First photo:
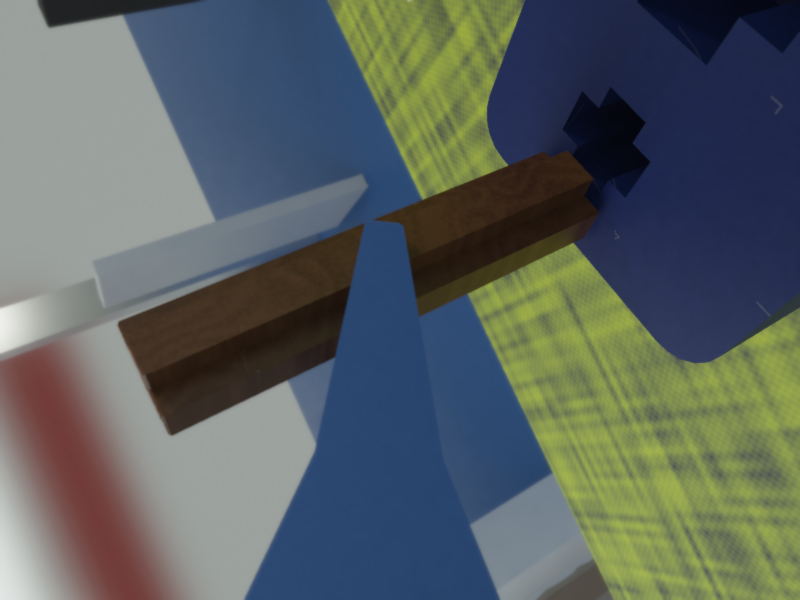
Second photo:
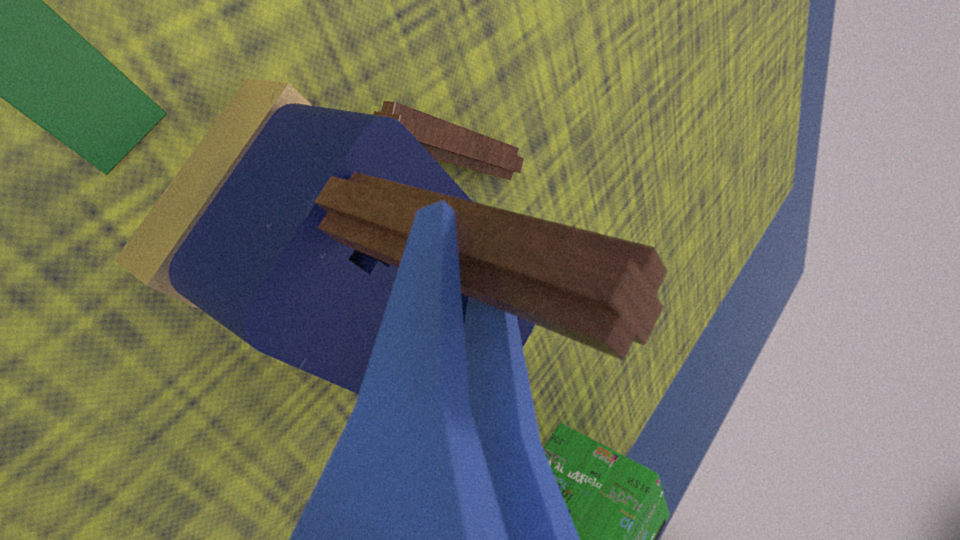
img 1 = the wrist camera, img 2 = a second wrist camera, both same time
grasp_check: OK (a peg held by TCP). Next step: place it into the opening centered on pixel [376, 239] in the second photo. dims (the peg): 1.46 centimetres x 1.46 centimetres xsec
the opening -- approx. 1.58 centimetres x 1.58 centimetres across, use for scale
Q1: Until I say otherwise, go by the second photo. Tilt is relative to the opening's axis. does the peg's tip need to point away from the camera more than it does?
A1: no
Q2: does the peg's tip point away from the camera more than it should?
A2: yes
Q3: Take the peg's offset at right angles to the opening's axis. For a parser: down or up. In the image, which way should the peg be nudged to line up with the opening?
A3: down
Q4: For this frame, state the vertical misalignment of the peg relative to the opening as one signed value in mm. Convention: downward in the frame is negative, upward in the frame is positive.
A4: +4.5 mm
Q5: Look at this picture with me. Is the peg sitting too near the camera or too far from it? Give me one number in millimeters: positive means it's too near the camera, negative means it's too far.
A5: +11.6 mm
